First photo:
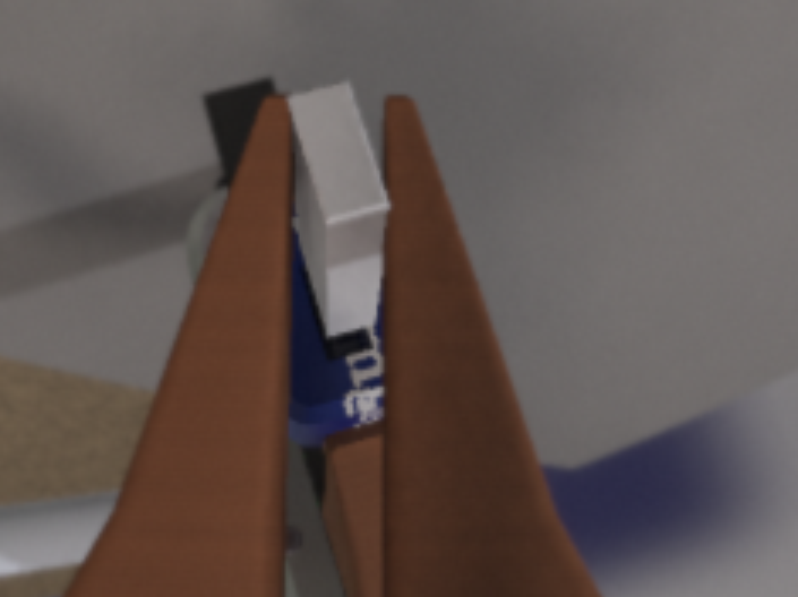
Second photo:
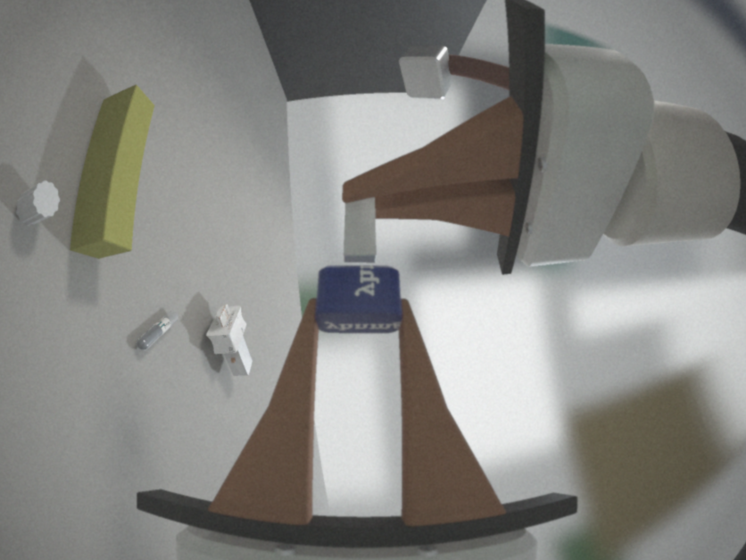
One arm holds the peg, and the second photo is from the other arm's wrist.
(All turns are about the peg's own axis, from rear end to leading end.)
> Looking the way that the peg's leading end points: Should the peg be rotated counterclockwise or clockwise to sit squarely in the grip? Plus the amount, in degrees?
clockwise, 17°
